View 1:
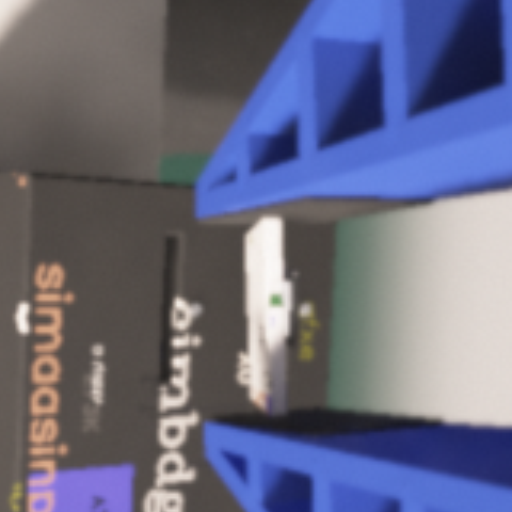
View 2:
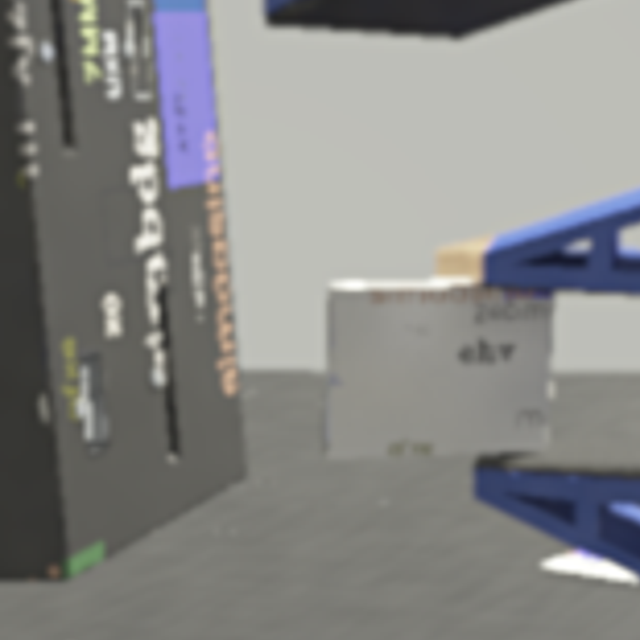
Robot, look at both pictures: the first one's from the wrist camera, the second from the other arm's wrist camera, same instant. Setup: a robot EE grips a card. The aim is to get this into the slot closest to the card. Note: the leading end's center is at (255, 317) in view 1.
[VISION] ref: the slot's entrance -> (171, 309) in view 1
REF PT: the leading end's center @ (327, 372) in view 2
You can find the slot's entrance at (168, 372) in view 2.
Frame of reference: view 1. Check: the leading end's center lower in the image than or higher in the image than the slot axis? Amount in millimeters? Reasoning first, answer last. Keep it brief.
Leading end at (255, 317), slot at (171, 309)
Gap along the axis ≈ 23.3 mm
Pushed straight in, it lands at (168, 305)
Its miss has a component of 3.7 px toward the top of the picture
Scale that way ≈ 6.02 px/mm
Offset = 3.7 / 6.02 = 0.6 mm
So: Higher, 0.6 mm
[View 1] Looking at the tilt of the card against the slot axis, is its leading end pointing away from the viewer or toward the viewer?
Away
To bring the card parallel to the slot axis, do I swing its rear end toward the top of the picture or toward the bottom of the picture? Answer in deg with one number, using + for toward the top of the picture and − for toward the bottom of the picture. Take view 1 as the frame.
-1
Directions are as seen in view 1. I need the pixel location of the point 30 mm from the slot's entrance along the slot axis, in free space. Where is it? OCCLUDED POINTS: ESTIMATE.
(287, 326)
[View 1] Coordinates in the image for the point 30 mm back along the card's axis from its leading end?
(274, 317)
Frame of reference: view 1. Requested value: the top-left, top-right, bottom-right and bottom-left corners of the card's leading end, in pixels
(245, 237), (259, 236), (266, 398), (251, 398)
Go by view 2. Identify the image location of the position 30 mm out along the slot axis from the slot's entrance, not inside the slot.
(373, 366)
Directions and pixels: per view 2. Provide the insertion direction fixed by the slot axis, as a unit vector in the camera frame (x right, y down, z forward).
[-0.92, 0.02, 0.38]
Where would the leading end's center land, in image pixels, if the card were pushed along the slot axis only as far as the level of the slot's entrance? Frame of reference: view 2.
(170, 376)
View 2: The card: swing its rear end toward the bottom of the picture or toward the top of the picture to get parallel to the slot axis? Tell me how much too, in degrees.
0°
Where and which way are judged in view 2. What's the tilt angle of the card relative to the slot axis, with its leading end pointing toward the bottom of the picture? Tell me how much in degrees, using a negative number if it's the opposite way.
0
